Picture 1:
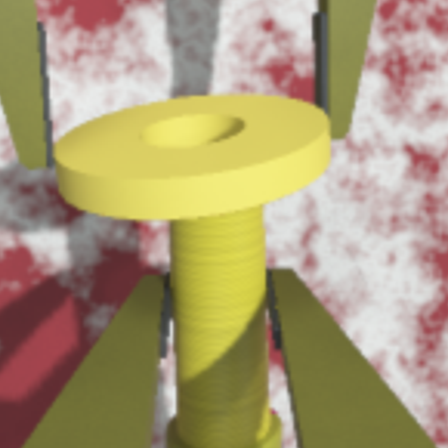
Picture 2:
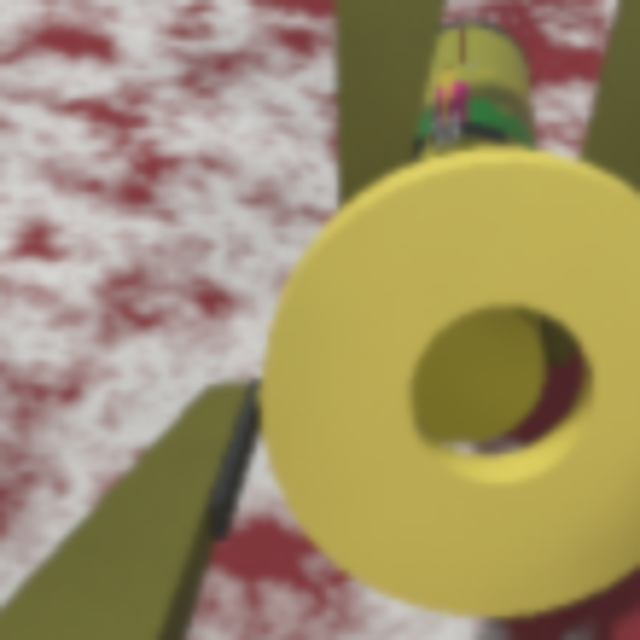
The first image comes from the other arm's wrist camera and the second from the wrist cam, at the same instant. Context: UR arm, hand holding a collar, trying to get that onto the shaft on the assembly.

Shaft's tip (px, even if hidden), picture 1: (215,184)
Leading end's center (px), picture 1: (196,165)
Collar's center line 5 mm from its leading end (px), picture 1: (193,139)
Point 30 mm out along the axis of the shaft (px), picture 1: (208,21)
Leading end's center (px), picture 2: (496,371)
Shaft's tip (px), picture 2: (462,369)
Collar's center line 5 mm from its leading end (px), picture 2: (501,387)
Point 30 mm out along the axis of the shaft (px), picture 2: (458,519)
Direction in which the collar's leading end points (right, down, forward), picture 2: [-0.16, -0.14, 0.98]
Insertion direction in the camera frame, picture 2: [-0.07, -0.24, 0.97]
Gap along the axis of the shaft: 0.4 cm
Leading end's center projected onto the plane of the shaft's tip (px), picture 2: (496,353)
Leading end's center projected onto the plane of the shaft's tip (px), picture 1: (197,188)
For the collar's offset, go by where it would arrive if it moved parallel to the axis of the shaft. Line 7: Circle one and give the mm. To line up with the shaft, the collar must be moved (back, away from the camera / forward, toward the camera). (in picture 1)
Back, away from the camera, 3 mm
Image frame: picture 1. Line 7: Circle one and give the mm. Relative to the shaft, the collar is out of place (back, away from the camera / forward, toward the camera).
Forward, toward the camera, 3 mm
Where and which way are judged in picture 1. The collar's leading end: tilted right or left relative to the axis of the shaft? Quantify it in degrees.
Right, 4°
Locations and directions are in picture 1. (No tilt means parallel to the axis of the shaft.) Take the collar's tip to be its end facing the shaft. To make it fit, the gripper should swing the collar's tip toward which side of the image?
Left
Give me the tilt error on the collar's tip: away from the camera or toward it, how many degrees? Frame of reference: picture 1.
Away from the camera, 7°
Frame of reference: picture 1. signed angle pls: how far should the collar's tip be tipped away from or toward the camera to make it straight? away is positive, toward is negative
-7°
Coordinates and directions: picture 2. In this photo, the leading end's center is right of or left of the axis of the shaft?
Right
